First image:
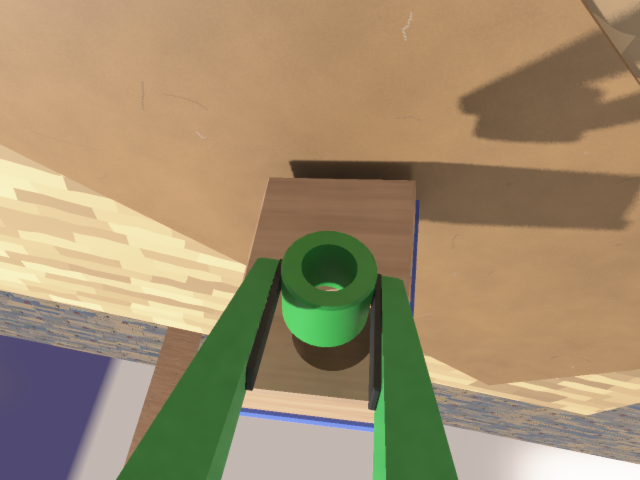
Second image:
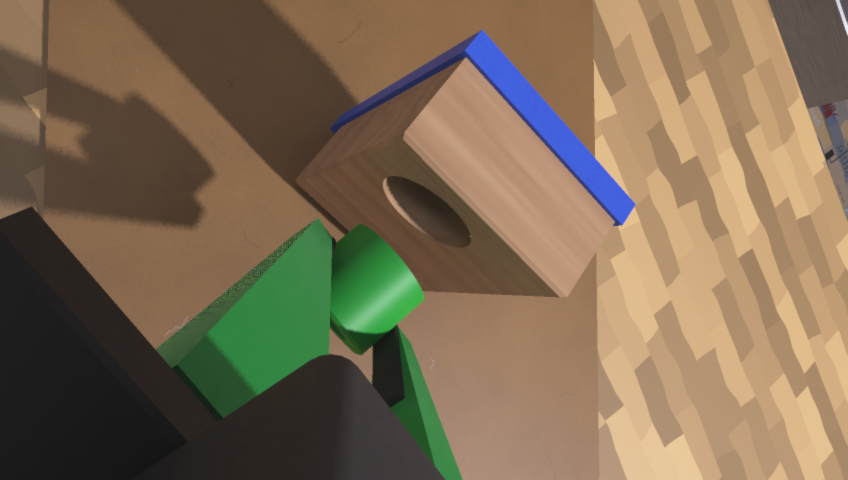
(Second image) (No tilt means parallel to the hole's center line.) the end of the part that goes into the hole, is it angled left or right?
right
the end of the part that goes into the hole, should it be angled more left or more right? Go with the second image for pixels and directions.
left
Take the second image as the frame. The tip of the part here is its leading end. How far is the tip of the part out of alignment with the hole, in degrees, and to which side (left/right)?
12 degrees, right
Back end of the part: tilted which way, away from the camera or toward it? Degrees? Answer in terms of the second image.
Away from the camera, 4°
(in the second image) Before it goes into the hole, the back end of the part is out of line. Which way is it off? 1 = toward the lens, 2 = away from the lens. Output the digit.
2
